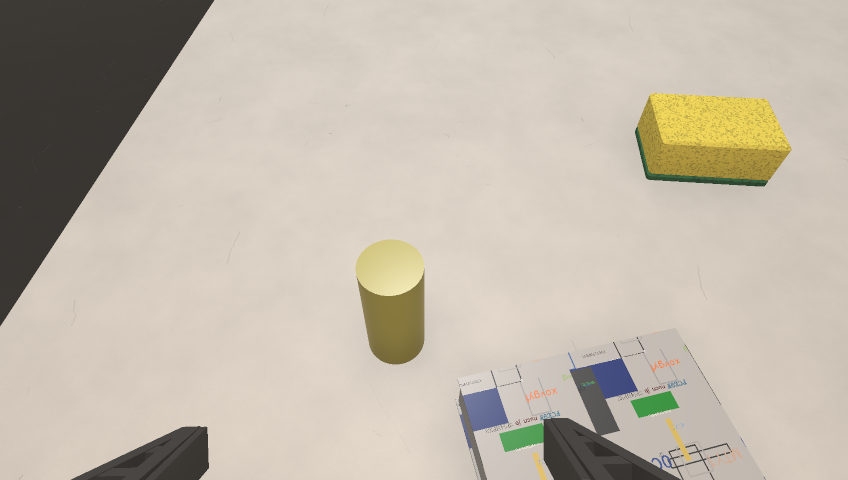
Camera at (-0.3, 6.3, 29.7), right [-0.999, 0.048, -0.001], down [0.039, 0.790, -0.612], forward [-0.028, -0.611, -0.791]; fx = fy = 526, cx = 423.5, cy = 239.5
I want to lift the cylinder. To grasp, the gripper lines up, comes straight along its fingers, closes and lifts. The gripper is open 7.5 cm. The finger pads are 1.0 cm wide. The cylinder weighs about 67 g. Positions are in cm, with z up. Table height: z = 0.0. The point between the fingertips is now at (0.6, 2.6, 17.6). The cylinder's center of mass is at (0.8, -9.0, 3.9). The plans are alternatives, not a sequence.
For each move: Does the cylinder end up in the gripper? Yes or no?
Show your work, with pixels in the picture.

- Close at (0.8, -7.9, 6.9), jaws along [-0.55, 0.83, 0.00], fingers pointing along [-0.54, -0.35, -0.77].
Open fingertips: (351, 247) and (433, 350)
Their height above the table: 6.9 cm
Way in: clear.
The fingers overlap it by 1.4 cm from their tips.
Width at the pads: 3.3 cm
Once gripped, the pads press on it about 15° from head-on.
Weight: about 67 g
Center of mass: (393, 306)
The pads can hold that.
Answer: Yes

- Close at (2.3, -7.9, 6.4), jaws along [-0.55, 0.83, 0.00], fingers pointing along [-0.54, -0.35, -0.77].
Open fingertips: (324, 253) and (402, 355)
Their height above the table: 6.4 cm
Way in: clear.
The fingers overlap it by 0.3 cm from their tips.
They meet a corner or a slope.
That's too steep for friction to hold.
Answer: No

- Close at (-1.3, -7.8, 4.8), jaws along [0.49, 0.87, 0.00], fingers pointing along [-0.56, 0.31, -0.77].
Open fingertips: (397, 375) and (458, 265)
Their height above the table: 4.8 cm
Way in: clear.
The fingers overlap it by 4.4 cm from their tips.
Width at the pads: 3.3 cm
Once gripped, the pads press on it about 10° from head-on.
Weight: about 67 g
Center of mass: (393, 306)
The pads can hold that.
Answer: Yes
